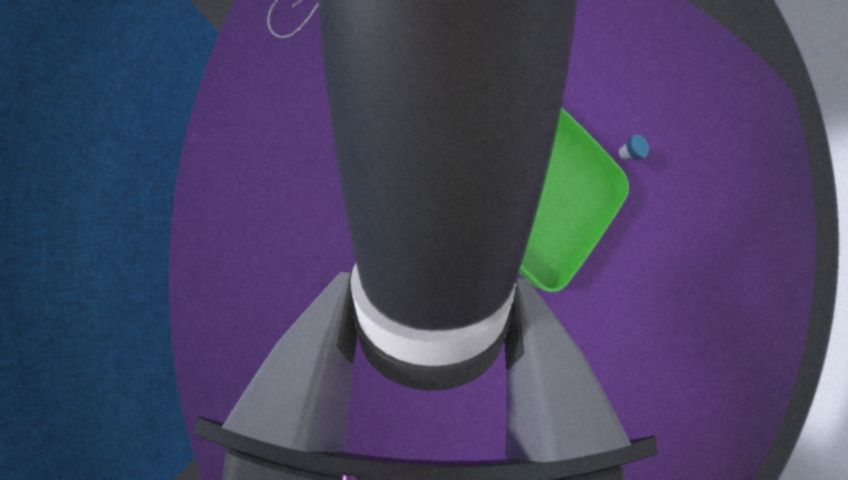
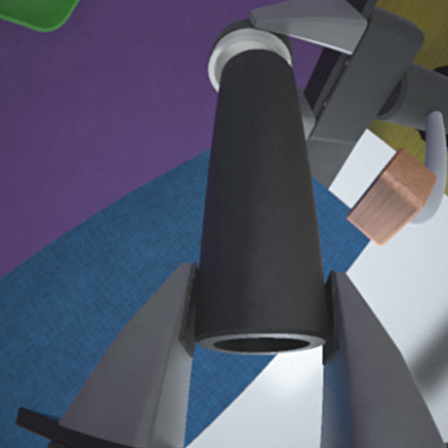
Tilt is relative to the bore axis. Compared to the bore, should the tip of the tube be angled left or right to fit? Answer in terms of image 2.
Right.

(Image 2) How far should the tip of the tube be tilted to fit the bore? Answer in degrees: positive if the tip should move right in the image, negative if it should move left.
+4°

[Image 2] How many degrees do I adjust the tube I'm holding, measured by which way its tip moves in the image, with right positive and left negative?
4°

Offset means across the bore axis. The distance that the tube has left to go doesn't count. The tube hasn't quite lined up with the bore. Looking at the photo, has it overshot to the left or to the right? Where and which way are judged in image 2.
It has overshot to the right.

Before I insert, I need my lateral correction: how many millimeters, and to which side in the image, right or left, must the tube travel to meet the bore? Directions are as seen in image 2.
4.7 mm, left

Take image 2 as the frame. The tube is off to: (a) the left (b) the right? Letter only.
b
